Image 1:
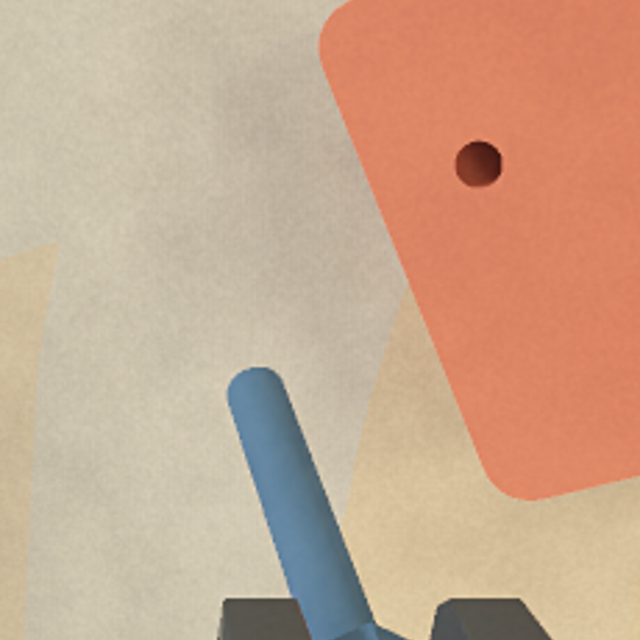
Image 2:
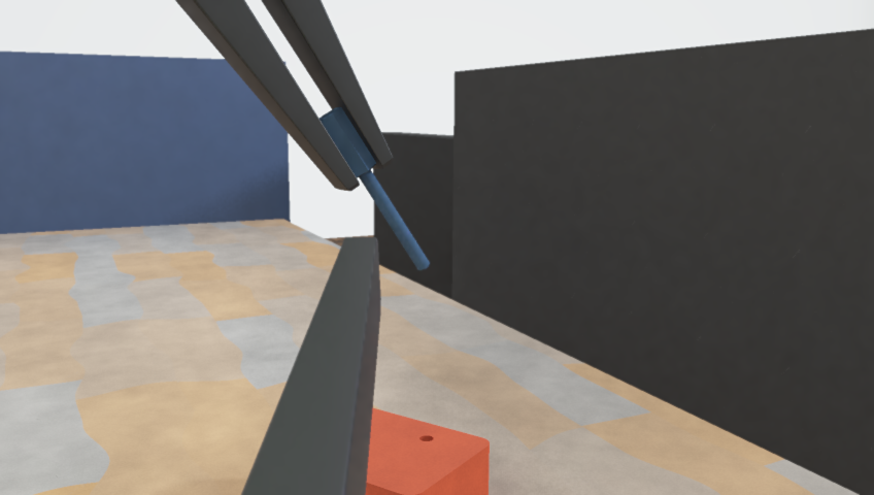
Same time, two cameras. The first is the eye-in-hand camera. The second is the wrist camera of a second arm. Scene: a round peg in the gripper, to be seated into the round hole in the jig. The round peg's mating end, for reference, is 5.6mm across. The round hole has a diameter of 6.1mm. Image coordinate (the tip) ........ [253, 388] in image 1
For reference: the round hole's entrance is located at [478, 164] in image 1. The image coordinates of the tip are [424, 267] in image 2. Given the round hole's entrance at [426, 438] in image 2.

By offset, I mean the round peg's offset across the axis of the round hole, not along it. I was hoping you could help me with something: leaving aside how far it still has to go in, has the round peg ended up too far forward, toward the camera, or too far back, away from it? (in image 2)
back
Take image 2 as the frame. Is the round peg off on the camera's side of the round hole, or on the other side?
the other side
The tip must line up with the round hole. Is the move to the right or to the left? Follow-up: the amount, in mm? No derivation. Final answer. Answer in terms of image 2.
1 mm right
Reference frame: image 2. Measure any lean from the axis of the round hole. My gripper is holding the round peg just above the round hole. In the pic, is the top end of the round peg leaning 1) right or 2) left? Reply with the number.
2
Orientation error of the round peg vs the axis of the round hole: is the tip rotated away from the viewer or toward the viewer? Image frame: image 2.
away
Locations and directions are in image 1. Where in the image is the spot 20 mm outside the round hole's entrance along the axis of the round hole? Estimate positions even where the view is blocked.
[429, 209]
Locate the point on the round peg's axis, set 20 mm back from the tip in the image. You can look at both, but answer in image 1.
[292, 496]
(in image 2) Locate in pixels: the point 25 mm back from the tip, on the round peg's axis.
[393, 218]
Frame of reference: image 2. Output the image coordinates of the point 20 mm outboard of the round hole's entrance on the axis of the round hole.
[426, 393]
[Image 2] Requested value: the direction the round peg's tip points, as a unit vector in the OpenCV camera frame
[0.50, 0.81, 0.31]
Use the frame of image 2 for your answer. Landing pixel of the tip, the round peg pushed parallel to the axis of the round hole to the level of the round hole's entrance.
[424, 436]
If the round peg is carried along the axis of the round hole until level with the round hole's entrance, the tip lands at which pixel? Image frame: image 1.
[474, 183]
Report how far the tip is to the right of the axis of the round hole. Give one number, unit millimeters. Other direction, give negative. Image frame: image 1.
0
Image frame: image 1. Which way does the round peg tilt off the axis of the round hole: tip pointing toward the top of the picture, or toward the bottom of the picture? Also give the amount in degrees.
4° up
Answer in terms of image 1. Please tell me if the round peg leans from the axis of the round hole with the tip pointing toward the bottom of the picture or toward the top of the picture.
up
